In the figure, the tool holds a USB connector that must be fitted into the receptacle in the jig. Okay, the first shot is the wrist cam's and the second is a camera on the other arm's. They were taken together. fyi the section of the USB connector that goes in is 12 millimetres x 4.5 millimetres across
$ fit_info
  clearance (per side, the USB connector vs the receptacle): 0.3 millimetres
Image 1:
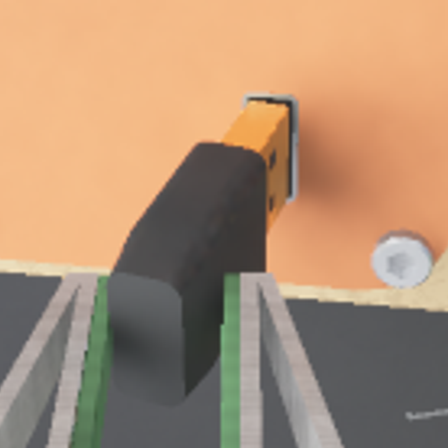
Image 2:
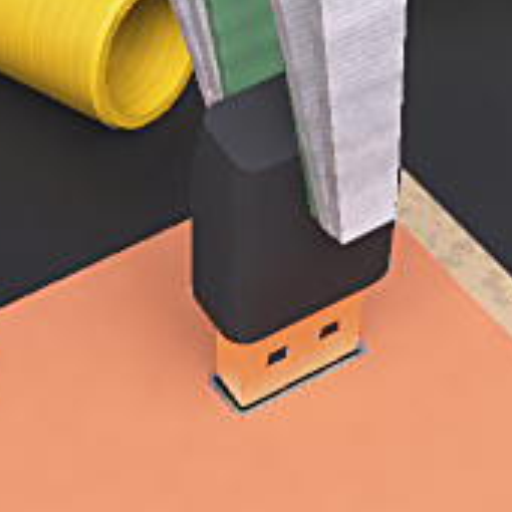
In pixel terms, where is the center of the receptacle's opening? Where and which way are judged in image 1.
(269, 148)
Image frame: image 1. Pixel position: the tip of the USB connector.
(268, 151)
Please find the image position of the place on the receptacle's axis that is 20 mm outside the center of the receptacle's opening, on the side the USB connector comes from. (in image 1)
(243, 255)
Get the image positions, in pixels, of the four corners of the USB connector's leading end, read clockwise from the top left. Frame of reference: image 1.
(249, 99), (289, 105), (287, 201), (249, 193)
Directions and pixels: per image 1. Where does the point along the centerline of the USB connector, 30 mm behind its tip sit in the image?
(162, 316)
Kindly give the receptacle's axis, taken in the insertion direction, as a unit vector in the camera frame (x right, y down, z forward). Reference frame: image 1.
[0.14, -0.49, 0.86]
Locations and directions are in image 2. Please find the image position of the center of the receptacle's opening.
(287, 364)
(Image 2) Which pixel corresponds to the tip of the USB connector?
(286, 360)
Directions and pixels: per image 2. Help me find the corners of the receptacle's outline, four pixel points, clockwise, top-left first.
(211, 378), (331, 317), (362, 351), (241, 413)
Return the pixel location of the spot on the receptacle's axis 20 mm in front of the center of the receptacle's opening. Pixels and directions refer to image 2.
(268, 195)
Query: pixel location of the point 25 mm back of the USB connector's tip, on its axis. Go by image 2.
(296, 181)
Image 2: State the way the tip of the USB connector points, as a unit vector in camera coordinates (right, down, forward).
[-0.12, 0.44, 0.89]
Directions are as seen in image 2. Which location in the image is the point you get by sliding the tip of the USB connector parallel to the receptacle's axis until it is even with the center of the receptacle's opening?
(287, 364)
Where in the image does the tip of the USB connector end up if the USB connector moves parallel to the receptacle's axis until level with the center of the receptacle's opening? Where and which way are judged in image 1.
(269, 148)
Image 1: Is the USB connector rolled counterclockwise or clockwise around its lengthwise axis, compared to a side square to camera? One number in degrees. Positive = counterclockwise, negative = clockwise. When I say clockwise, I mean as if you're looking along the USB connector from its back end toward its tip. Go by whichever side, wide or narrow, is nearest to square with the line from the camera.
27.1
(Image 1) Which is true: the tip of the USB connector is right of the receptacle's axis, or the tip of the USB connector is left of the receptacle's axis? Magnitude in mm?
0 mm
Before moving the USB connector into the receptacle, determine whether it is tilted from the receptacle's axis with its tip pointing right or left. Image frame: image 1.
Right
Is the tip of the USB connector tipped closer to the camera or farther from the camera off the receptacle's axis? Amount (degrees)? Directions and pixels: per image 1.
Closer, 2.4°
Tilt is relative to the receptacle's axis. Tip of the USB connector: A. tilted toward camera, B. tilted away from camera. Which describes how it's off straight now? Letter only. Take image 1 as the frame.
A
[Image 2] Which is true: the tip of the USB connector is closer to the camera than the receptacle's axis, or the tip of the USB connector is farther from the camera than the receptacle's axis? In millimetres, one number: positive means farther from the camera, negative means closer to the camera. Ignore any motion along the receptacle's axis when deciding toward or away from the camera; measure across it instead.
0
